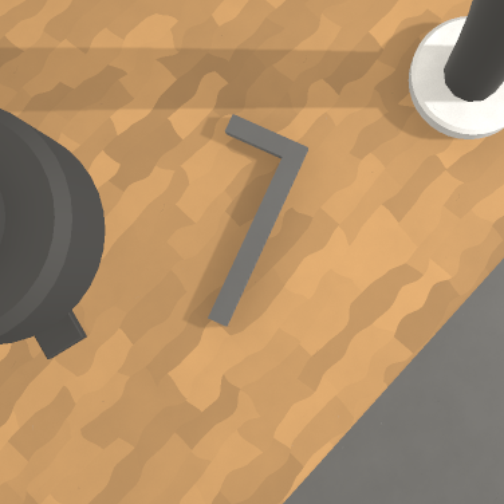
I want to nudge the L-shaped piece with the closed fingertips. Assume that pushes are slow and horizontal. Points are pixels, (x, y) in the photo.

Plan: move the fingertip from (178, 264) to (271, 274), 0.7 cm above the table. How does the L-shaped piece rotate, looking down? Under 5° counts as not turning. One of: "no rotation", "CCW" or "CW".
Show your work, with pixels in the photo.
In the photo, it goes mostly right.
The center of mass is at (258, 208).
The push's line passes below the center of mass.
Pushing right, below the center of mass, turns it counterclockwise.
Answer: CCW
